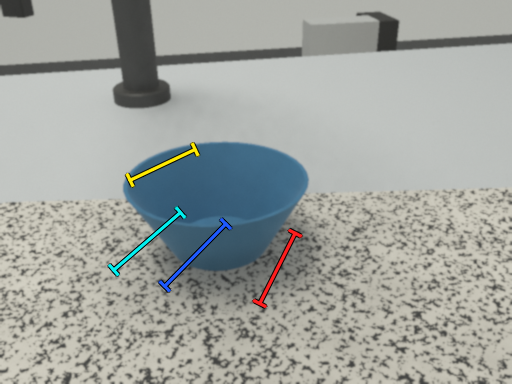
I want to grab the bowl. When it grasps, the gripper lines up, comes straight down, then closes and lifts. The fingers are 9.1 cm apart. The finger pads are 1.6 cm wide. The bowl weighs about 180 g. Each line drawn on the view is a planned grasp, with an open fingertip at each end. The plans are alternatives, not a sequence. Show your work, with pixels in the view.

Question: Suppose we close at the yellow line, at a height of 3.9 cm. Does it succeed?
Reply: Open fingertips: (130, 180) and (195, 149)
Way in: clear.
Between the pads: nothing. They close 1.5 cm to the side of it.
Answer: No

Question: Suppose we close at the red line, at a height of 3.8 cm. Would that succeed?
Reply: Open fingertips: (259, 303) and (295, 233)
Way in: a finger hits the bowl at (295, 203).
Answer: No.
